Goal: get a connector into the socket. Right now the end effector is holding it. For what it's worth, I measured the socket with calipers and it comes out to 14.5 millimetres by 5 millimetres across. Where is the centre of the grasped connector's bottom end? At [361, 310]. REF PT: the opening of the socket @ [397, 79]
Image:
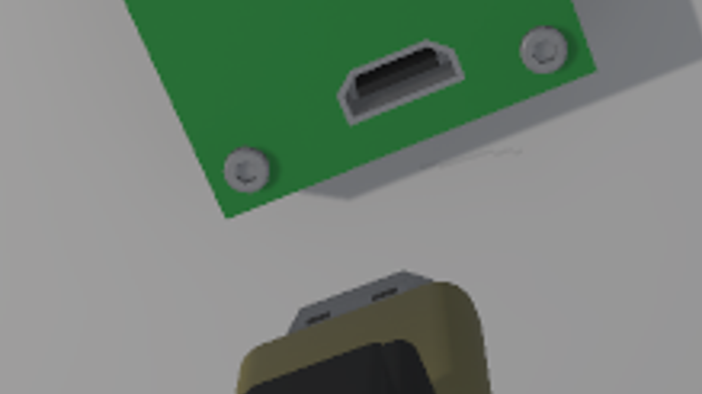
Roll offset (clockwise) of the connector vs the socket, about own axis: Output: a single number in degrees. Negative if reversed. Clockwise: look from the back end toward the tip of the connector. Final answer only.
0.6
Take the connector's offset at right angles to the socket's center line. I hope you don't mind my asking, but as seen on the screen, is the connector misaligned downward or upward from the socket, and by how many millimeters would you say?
Downward, 1.5 mm
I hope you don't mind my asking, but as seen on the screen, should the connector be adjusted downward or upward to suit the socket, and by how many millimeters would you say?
Upward, 1.5 mm
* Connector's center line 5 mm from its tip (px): [360, 332]
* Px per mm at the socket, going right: 7.7
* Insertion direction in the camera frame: [-0.01, -0.39, 0.92]
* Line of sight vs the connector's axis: 22.3°
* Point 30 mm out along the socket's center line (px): [406, 144]
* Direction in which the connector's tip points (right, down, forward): [0.01, -0.41, 0.91]
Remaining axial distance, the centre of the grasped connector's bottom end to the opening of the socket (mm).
Can't tell exactly when looking along the axis: probably 64 to 87 mm. A side view would settle it.
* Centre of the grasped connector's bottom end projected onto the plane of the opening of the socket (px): [352, 90]
